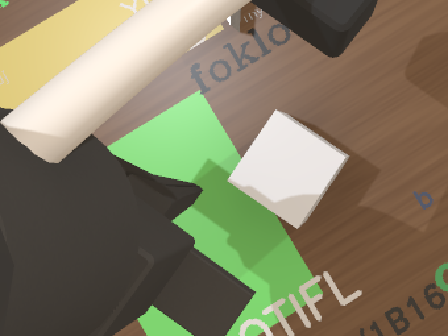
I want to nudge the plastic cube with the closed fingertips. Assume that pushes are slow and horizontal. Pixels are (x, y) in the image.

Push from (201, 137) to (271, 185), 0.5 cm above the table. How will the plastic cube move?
It slides, and turns counterclockwise by about 25° (seen from above).
